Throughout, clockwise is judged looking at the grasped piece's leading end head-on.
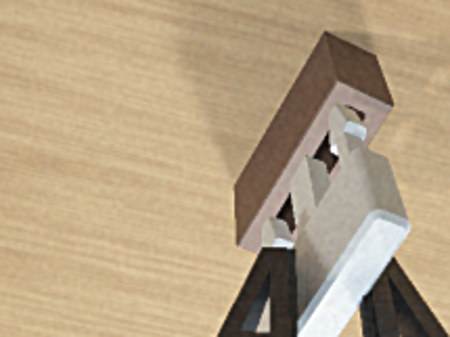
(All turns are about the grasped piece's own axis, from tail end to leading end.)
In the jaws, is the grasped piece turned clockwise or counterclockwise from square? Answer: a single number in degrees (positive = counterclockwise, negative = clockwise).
25
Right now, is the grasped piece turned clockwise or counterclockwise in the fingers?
Counterclockwise
